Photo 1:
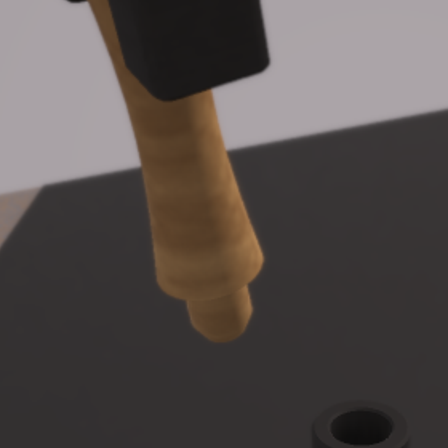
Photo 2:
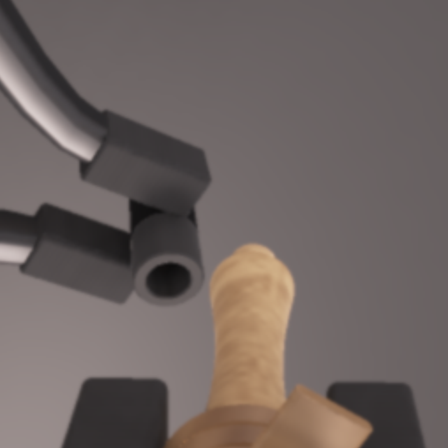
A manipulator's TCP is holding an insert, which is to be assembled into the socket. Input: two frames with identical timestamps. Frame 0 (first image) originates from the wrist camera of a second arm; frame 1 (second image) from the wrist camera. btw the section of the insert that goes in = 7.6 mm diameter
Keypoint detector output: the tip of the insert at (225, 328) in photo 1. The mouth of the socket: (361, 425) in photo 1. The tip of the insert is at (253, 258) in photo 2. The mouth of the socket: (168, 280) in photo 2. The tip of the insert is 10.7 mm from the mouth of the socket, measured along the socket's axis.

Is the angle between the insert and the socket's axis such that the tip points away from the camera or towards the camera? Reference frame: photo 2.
away
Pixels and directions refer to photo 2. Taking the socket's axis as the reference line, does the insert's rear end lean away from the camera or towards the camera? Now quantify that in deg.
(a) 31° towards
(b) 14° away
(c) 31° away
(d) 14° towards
d
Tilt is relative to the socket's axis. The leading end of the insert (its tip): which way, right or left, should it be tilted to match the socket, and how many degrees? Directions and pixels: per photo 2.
Left, 8°
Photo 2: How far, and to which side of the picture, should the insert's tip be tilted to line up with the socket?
8° to the left
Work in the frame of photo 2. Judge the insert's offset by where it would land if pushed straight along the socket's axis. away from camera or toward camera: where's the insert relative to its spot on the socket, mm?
toward camera, 10.9 mm
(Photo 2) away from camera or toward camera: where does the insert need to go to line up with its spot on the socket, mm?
away from camera, 10.9 mm
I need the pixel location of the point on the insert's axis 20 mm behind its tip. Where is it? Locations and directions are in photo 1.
(193, 196)
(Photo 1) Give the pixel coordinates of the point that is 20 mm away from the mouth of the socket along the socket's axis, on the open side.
(364, 279)
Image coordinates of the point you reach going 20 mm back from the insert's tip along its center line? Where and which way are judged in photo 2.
(250, 325)
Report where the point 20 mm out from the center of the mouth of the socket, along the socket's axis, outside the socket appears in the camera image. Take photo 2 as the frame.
(177, 366)
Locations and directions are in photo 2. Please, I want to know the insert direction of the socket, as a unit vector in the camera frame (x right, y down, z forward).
[-0.17, -0.48, 0.86]
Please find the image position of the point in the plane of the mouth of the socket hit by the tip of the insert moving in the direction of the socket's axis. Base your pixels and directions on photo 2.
(244, 217)
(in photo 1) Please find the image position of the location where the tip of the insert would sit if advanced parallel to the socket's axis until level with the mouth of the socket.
(227, 402)
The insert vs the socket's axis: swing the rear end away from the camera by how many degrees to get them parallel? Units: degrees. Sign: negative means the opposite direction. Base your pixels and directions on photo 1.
14
